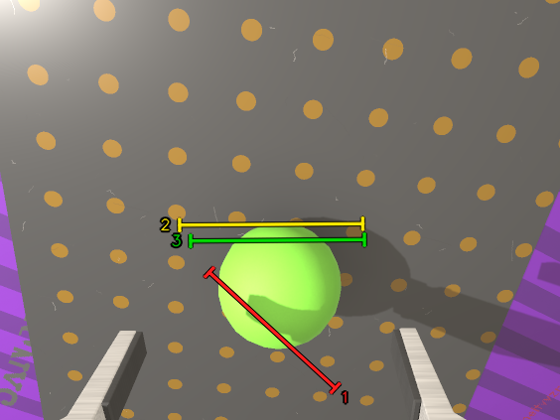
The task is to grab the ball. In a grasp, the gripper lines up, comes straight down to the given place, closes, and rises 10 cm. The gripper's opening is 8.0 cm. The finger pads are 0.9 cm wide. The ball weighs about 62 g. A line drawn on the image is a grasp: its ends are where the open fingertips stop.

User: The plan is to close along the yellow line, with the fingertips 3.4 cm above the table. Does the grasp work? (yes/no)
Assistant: no
